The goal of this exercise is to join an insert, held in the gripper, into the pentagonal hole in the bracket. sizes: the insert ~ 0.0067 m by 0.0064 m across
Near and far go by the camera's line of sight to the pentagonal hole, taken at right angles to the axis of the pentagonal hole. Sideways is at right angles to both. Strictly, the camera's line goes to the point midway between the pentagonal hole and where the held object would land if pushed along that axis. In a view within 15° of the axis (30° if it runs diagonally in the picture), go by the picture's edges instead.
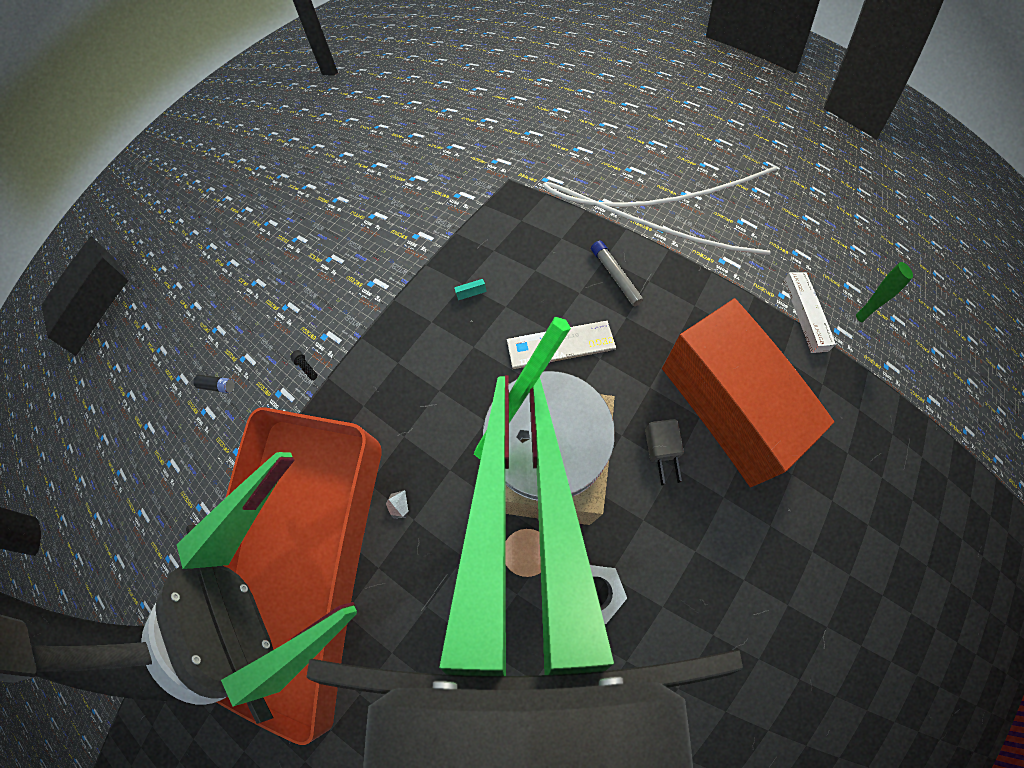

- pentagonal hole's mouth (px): (523, 435)
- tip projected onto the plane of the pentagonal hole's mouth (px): (485, 461)

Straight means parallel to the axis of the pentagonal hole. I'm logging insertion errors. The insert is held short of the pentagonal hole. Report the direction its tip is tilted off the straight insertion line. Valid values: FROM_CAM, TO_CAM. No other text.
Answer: TO_CAM

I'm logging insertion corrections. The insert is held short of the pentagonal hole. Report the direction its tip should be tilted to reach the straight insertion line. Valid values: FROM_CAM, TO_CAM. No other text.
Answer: FROM_CAM
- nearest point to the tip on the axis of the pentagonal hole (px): (521, 425)
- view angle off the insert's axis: 37.0°

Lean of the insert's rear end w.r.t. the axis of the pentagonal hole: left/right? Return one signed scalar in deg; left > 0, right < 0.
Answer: -31.5
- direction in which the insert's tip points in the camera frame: [-0.37, 0.63, 0.68]

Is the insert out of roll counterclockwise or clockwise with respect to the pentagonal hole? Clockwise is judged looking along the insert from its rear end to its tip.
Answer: counterclockwise

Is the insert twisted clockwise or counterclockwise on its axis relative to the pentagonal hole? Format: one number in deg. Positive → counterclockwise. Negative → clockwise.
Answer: 9.9
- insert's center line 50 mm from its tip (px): (523, 385)

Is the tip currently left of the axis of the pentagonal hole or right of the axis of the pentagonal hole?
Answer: left

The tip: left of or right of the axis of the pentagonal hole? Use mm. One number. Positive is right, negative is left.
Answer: -22.3
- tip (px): (480, 453)
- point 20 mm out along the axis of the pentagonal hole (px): (521, 423)

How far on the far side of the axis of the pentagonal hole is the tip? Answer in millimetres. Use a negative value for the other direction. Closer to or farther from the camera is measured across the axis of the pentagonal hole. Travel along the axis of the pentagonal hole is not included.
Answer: -5.5

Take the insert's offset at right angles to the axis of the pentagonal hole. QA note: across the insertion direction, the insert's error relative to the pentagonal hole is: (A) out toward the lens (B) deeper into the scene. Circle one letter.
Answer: A
